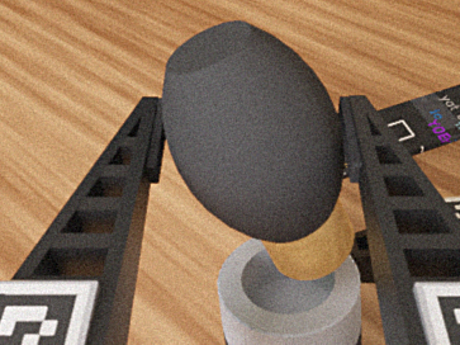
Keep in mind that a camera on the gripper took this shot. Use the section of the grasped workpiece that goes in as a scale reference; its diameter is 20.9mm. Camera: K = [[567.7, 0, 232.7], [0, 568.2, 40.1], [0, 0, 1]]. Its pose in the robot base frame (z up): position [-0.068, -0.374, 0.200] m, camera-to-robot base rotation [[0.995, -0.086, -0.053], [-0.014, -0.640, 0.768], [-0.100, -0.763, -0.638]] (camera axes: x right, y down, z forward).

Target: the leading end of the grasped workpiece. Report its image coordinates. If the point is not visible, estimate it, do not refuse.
[314, 245]
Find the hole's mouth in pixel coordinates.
[287, 276]
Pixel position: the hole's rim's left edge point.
[241, 278]
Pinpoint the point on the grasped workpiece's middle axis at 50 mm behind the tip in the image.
[226, 80]
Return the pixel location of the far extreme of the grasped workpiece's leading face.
[309, 216]
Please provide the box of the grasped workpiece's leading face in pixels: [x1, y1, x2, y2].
[276, 214, 353, 280]
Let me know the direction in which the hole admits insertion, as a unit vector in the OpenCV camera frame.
[0.10, 0.93, 0.35]
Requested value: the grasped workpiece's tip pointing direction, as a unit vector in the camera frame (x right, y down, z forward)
[0.42, 0.82, 0.38]
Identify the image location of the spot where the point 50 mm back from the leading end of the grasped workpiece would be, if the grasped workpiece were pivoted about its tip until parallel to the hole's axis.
[302, 54]
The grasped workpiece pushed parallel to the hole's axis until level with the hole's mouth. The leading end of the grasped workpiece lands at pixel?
[316, 281]
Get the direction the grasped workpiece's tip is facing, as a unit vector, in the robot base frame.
[0.33, -0.24, -0.91]
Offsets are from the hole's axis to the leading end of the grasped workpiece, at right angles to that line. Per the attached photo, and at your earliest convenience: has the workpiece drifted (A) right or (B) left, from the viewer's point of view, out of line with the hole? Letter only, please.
A
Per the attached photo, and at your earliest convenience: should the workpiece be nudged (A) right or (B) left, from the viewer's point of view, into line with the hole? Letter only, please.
B
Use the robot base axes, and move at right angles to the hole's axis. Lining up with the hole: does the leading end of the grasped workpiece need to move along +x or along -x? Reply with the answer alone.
-x
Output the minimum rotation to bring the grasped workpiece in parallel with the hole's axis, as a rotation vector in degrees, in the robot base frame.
[-4, 18, -6]
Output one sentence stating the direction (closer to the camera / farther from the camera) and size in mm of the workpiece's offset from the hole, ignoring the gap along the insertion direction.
The workpiece is 2 mm closer to the camera.
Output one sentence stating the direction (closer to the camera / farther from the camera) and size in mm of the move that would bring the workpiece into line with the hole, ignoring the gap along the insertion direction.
Move it 2 mm farther from the camera.
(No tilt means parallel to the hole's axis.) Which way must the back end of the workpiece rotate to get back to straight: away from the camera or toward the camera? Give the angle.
Away from the camera, 5°
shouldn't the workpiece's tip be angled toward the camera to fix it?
yes
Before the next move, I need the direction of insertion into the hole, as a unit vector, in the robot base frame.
[0.00, -0.33, -0.94]
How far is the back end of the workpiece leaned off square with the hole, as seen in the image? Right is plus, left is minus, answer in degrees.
-19°
